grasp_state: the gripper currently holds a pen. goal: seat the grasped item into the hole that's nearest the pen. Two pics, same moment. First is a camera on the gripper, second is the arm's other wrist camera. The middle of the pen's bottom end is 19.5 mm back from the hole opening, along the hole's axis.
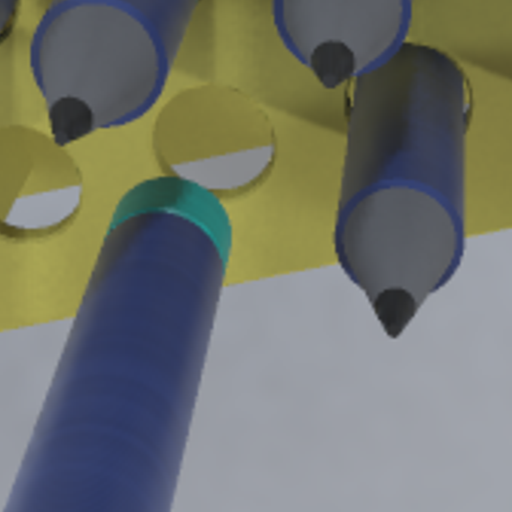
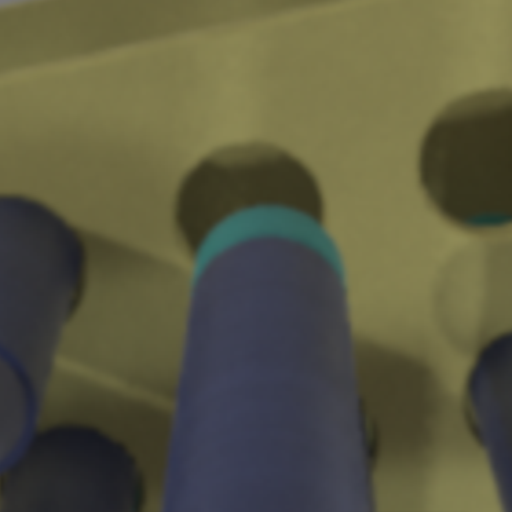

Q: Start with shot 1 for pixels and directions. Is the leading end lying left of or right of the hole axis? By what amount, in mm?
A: 1.1 mm left
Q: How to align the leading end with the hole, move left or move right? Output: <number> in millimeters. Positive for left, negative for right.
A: -1.1
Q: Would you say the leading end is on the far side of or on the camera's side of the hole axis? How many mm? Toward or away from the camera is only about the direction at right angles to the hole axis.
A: 1.1 mm to the far side
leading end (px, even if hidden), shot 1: (173, 229)
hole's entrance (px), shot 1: (212, 145)
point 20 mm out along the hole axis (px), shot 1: (188, 224)
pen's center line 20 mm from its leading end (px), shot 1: (144, 325)
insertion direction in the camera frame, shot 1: [0.00, -0.49, 0.87]
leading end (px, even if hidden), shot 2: (269, 276)
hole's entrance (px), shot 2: (250, 217)
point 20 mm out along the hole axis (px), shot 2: (249, 288)
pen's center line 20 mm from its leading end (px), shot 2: (268, 364)
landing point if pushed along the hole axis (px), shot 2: (268, 209)
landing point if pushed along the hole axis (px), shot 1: (197, 151)
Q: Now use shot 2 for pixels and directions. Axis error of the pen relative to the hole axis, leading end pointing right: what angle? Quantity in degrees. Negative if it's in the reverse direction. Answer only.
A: 0
